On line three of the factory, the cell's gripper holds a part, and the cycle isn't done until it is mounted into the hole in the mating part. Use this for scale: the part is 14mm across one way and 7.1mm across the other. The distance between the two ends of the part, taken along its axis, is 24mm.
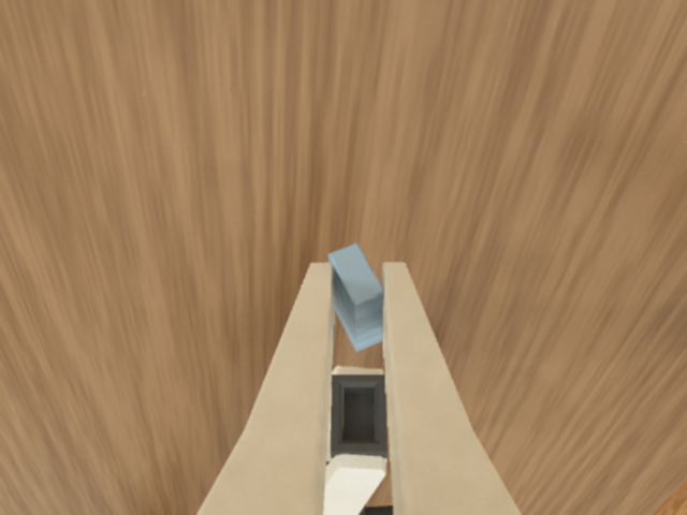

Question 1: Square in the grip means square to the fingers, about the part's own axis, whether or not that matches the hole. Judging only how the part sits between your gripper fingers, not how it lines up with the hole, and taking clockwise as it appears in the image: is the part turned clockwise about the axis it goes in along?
No
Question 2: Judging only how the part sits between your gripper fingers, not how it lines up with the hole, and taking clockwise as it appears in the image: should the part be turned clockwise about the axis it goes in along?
Yes
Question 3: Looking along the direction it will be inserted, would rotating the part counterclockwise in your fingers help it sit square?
No
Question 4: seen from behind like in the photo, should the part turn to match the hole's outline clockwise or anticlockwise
clockwise
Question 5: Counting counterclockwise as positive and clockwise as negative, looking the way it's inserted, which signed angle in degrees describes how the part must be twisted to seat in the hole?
-24.5°
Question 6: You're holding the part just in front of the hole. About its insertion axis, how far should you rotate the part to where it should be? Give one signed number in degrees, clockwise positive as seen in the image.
+24.5°
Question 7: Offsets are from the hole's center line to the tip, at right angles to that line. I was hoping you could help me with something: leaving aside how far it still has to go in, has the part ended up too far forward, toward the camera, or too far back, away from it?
back
